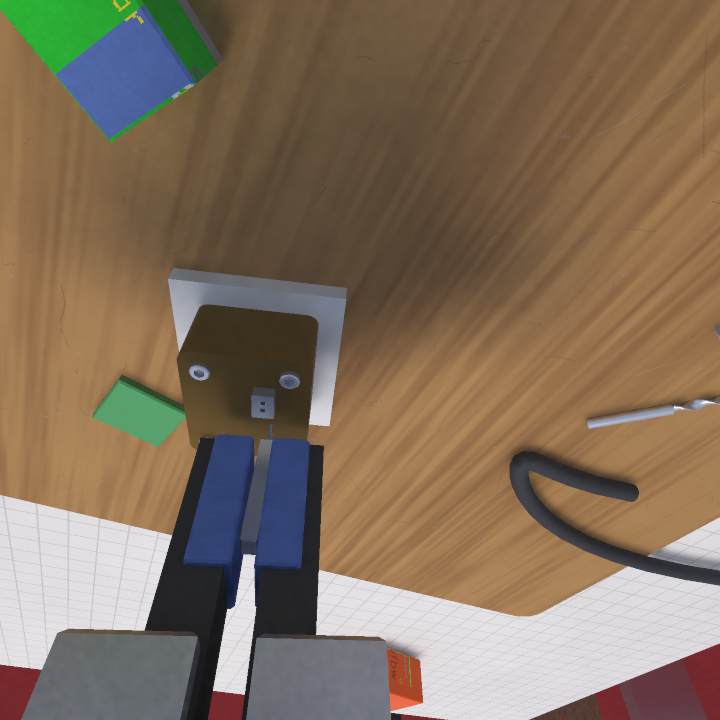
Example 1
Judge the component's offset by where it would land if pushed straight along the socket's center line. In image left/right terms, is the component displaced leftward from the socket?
No

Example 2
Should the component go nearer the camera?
Yes
